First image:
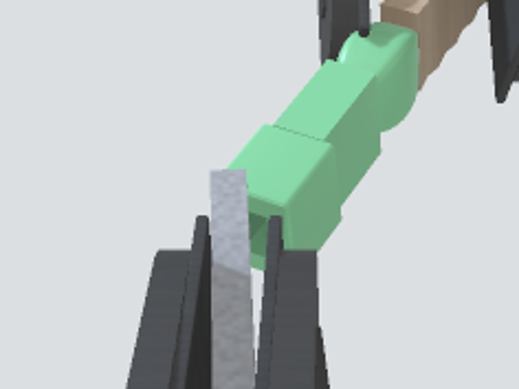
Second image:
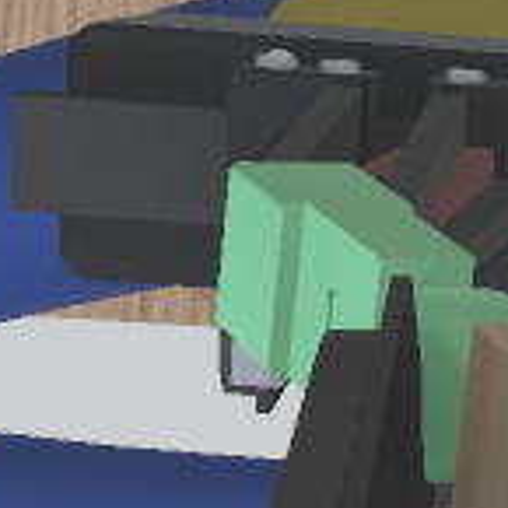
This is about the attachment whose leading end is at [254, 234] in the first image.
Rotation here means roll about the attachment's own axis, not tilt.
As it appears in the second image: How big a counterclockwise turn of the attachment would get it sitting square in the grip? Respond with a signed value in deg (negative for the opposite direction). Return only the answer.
9.9
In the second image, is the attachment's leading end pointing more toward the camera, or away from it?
away
